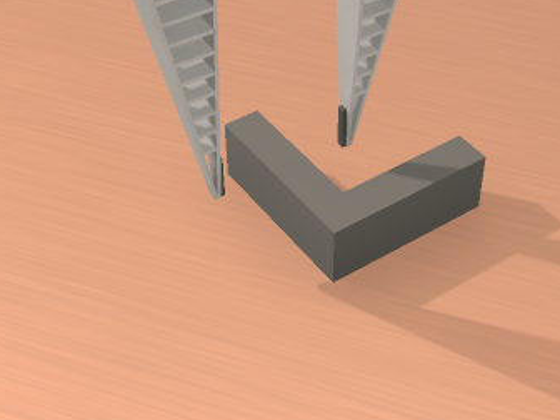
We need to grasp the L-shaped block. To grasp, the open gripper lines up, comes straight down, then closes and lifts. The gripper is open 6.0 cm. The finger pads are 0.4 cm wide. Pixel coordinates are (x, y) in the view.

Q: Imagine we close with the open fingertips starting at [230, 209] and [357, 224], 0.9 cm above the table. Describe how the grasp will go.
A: A finger hits the L-shaped block on the way in.
